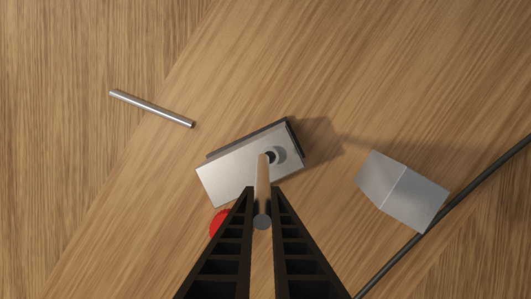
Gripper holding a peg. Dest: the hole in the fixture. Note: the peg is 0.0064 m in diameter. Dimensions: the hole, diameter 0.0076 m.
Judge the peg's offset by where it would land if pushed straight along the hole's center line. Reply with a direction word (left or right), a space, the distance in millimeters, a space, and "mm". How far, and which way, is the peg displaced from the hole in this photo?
left 2.4 mm

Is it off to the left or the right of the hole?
left

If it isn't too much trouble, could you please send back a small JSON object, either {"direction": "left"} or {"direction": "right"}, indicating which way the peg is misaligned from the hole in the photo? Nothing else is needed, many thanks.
{"direction": "left"}

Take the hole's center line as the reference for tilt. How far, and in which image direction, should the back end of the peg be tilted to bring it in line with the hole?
3° to the left

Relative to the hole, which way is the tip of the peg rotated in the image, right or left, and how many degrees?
Left, 3 degrees

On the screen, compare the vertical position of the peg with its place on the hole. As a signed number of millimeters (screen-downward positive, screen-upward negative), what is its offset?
-3.0 mm

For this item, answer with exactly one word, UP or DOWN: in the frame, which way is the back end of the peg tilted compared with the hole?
DOWN
